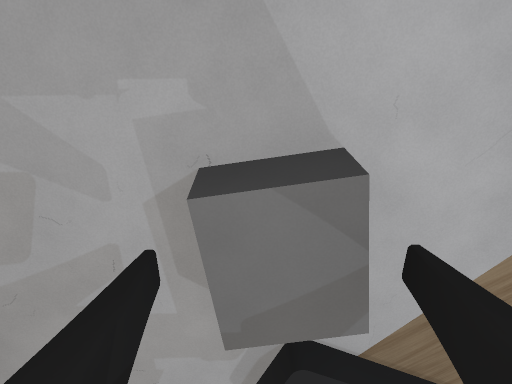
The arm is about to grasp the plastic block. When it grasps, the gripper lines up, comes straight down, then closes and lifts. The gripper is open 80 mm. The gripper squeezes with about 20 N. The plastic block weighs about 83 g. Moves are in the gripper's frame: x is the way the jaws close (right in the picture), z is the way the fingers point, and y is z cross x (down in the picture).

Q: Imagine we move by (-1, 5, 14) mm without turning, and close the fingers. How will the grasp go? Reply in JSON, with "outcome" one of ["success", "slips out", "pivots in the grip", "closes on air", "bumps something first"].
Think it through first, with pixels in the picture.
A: Open fingertips: (167, 254) and (383, 250)
Their height above the table: 14 mm
Way in: clear.
The fingers overlap it by 13 mm from their tips.
Width at the pads: 55 mm
Once gripped, the pads press on it about 5° from head-on.
Weight: about 83 g
Center of mass: (283, 250), 1 mm horizontally from the middle of where it's gripped
The pads can hold that.
Answer: {"outcome": "success"}
